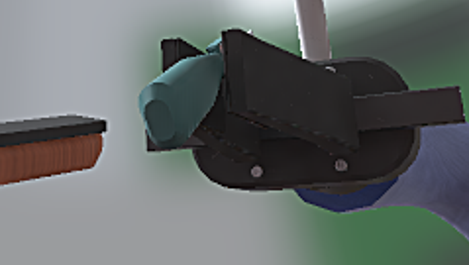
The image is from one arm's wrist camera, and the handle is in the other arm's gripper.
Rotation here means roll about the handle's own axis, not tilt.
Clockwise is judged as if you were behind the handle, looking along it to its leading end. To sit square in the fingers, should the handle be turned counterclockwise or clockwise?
counterclockwise
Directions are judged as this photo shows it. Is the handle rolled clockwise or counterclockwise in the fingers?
counterclockwise
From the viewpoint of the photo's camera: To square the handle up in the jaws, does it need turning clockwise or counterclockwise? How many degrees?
clockwise, 10°
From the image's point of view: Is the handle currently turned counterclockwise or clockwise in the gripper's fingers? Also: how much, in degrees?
counterclockwise, 10°
